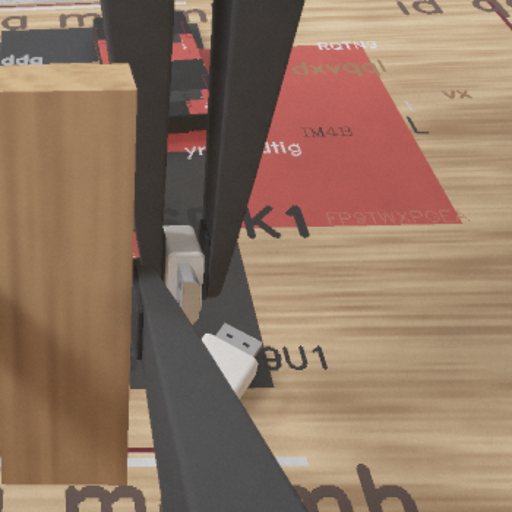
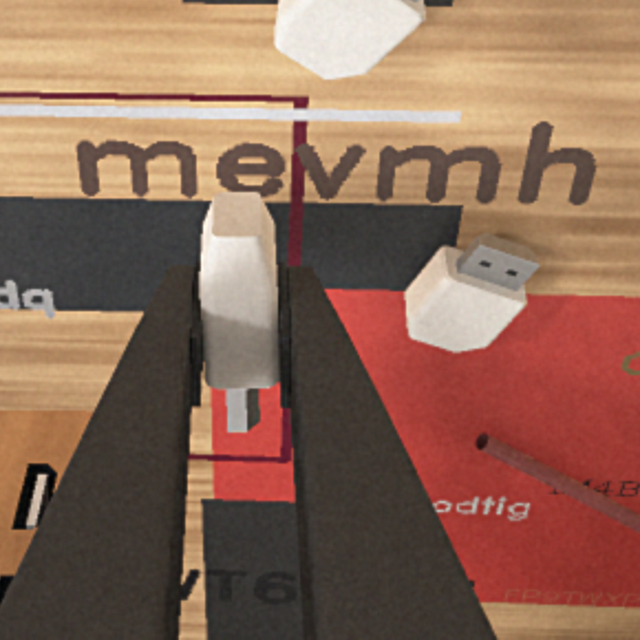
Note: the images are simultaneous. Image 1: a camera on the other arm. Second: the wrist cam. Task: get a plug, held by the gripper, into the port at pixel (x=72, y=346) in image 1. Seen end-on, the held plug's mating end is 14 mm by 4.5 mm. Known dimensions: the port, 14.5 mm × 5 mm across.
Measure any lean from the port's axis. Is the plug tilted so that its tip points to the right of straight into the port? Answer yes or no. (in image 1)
yes
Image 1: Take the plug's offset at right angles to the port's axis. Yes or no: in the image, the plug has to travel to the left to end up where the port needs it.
Yes
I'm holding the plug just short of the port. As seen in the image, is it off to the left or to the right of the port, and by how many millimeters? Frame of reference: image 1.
To the right, 31 mm
